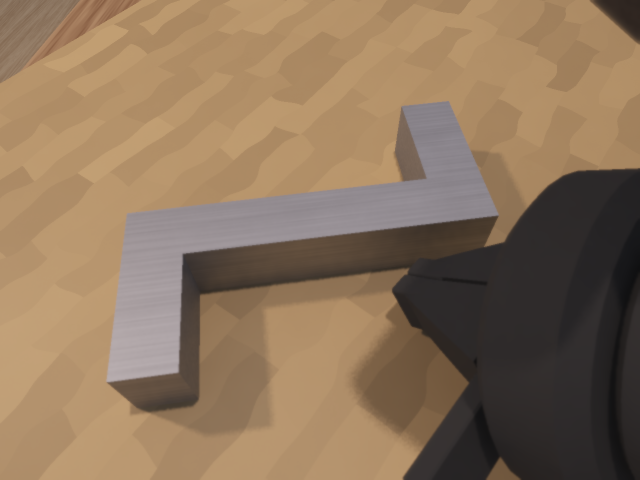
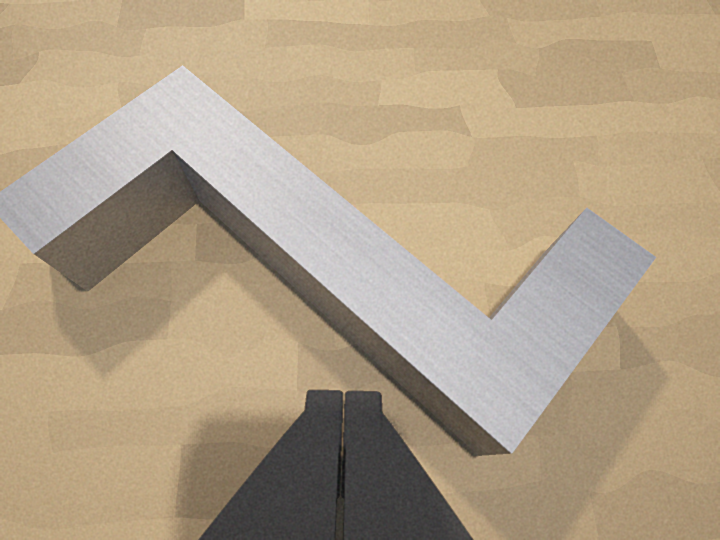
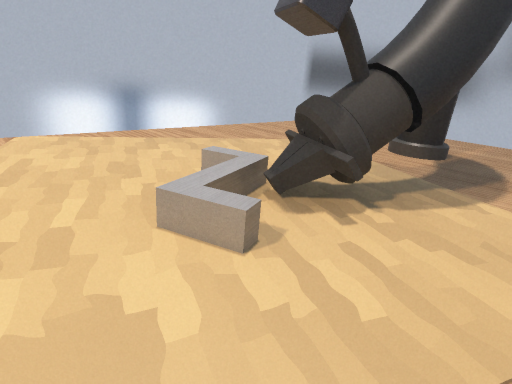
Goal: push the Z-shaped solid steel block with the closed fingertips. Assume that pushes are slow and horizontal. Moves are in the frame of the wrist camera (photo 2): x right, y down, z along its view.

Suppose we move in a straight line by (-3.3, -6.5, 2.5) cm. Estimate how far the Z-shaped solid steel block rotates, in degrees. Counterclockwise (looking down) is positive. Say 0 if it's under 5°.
-7

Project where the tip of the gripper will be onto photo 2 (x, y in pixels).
(235, 169)

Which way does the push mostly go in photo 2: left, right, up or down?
up

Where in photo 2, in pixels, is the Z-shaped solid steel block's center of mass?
(323, 251)
